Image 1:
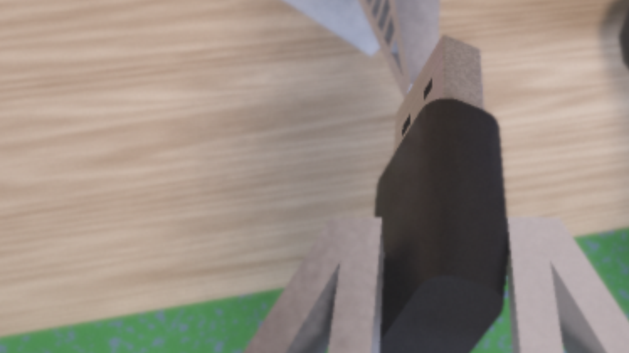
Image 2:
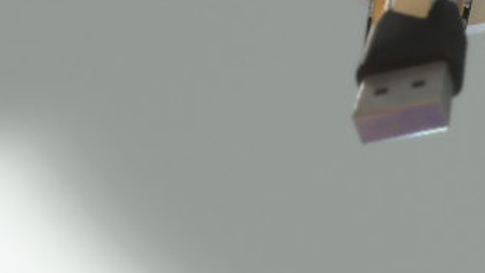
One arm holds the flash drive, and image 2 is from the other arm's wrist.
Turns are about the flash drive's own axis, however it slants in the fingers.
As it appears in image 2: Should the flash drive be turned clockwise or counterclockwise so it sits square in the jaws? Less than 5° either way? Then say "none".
clockwise
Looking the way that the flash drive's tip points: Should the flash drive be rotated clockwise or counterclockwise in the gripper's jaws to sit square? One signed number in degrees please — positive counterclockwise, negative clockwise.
+26.5
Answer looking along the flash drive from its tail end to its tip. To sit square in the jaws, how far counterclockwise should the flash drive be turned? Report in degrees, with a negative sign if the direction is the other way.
+26.5
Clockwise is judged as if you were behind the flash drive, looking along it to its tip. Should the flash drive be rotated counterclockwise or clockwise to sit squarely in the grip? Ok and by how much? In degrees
counterclockwise, 26.5°
